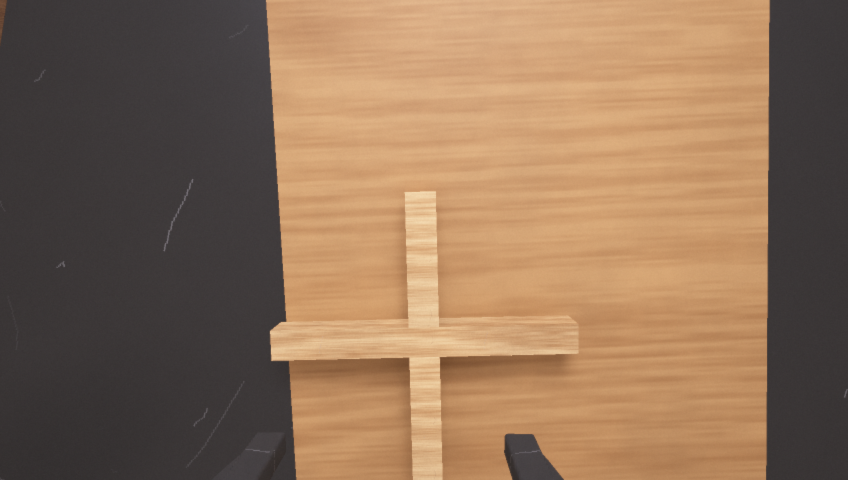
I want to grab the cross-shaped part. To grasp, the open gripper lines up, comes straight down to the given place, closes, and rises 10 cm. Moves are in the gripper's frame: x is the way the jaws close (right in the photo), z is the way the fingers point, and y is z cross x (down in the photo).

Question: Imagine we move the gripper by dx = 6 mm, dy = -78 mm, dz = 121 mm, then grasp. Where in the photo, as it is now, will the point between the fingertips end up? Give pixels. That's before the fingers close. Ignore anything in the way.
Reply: [420, 196]

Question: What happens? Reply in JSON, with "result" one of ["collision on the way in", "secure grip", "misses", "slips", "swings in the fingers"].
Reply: {"result": "secure grip"}

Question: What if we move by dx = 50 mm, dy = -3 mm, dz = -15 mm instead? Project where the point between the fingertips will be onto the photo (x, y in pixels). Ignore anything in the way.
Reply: [567, 459]

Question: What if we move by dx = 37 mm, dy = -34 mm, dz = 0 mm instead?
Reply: [513, 337]
